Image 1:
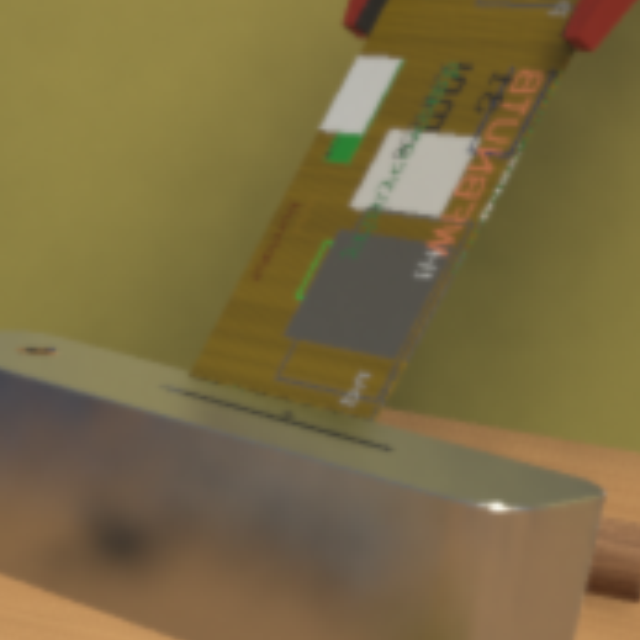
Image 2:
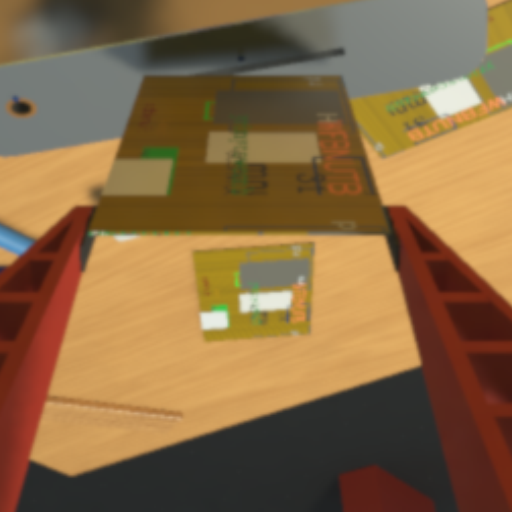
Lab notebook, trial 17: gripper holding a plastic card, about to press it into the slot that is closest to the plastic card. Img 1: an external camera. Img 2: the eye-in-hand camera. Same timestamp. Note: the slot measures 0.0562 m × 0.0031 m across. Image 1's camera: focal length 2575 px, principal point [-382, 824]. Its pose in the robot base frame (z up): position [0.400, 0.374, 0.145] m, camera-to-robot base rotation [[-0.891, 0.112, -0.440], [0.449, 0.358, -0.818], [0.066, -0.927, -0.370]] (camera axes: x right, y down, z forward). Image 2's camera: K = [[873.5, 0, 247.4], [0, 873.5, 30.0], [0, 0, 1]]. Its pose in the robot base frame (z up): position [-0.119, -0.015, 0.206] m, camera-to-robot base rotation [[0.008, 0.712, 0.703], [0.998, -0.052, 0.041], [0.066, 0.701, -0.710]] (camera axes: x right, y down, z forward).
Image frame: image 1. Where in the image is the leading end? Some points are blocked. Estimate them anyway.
[277, 397]
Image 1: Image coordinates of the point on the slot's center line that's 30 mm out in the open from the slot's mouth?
[298, 261]
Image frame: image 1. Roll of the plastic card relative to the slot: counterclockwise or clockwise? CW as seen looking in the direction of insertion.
clockwise
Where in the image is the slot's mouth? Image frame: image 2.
[244, 68]
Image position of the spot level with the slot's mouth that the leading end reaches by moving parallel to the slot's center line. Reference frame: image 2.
[241, 66]
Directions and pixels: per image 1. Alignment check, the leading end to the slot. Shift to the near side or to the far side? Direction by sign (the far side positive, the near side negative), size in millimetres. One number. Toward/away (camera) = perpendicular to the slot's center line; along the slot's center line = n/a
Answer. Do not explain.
-1.0
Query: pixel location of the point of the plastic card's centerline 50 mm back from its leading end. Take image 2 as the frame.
[241, 151]
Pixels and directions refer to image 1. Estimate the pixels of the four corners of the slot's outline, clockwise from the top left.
[159, 387], [169, 386], [397, 449], [386, 450]
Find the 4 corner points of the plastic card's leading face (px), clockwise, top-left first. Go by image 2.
[148, 75], [336, 75], [336, 78], [148, 78]
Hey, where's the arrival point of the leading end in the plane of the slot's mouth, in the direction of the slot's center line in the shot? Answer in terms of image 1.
[274, 416]
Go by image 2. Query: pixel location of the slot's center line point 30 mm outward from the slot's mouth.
[251, 155]
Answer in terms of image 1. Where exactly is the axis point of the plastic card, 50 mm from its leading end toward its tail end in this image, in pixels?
[401, 165]
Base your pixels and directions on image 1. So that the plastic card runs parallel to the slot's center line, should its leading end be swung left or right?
right
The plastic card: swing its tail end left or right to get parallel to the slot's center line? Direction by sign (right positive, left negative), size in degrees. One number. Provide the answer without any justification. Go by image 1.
-19
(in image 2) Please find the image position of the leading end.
[242, 76]
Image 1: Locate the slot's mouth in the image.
[273, 417]
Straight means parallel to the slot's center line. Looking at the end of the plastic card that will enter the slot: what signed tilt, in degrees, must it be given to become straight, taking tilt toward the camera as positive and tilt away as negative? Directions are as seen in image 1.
-22°
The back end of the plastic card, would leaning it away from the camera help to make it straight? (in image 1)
No
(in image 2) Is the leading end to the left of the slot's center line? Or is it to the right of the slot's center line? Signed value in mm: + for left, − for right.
0.5
